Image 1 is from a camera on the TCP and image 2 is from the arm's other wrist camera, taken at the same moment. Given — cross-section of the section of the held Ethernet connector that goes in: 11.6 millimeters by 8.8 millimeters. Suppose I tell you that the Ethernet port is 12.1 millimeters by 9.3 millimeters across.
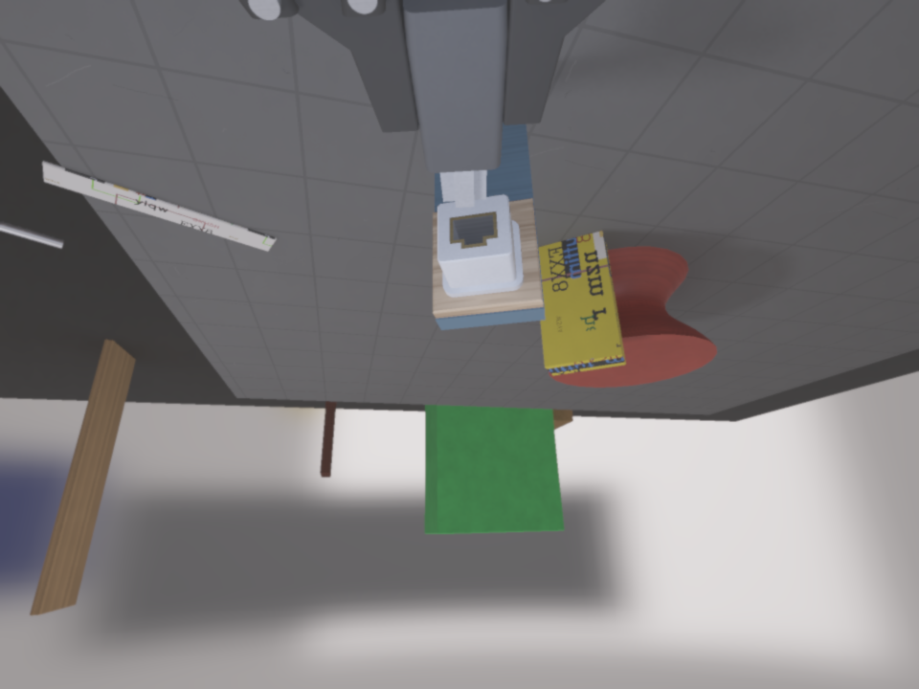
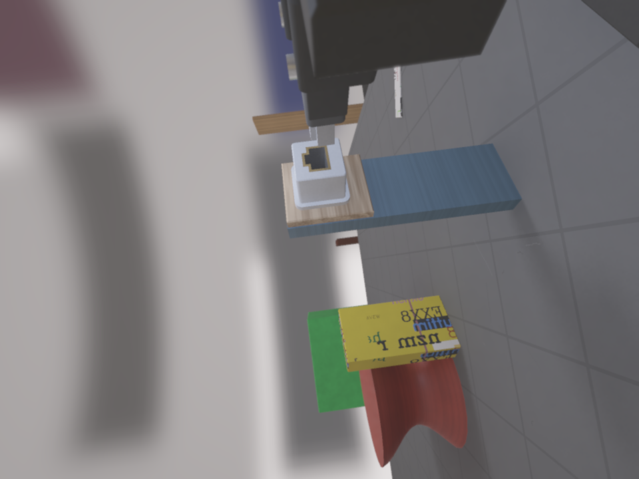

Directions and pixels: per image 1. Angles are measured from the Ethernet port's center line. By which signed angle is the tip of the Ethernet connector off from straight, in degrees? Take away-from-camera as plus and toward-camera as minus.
+3°
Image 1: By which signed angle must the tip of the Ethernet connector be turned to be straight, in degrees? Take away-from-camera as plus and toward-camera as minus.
-3°
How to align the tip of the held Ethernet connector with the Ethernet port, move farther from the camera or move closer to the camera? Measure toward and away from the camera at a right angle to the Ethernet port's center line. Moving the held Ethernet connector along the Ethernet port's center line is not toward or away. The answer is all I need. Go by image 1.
Closer
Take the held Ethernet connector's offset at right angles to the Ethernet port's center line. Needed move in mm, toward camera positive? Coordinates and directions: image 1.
3.0 mm
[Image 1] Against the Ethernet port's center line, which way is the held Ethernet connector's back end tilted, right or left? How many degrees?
Right, 8 degrees
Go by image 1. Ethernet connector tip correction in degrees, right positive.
8
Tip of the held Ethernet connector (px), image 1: (464, 191)
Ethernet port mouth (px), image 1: (473, 227)
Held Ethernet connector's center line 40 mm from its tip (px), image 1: (457, 56)
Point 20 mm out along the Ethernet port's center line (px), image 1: (460, 182)
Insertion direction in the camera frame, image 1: [0.19, 0.36, 0.91]
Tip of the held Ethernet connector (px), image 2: (324, 133)
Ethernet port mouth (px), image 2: (318, 158)
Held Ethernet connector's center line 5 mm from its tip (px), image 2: (323, 125)
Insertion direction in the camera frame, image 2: [0.04, 0.49, 0.87]
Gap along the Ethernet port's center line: 12.8 mm
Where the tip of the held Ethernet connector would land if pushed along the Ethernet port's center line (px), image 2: (325, 156)
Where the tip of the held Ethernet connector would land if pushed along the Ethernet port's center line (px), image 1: (472, 219)
